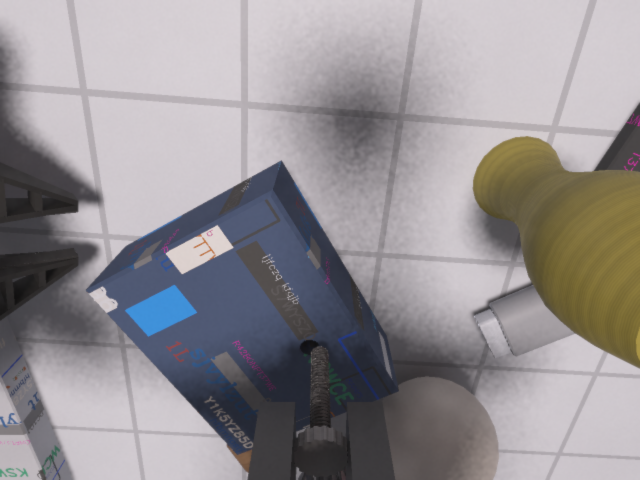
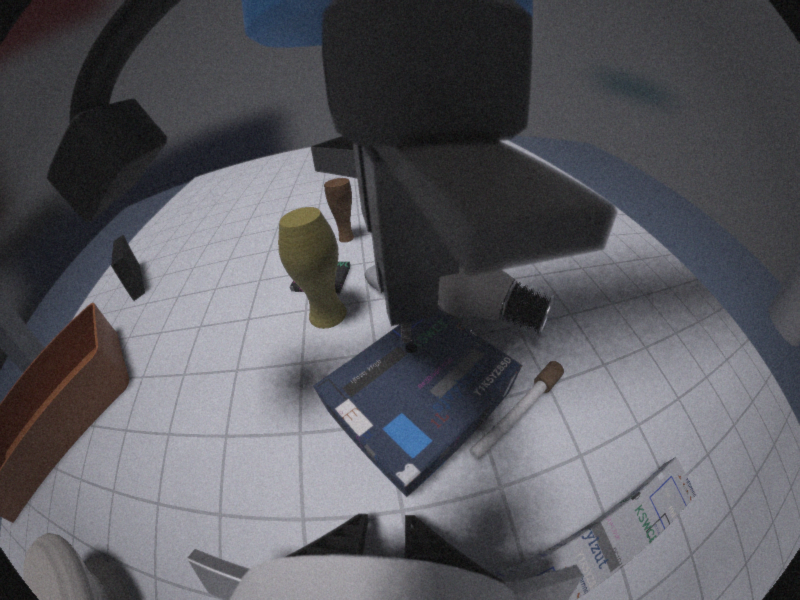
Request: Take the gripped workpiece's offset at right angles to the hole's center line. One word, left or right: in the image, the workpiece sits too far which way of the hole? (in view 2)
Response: left
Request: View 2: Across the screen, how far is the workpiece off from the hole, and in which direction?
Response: 2.0 mm to the left
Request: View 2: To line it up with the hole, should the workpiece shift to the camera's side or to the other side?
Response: the camera's side
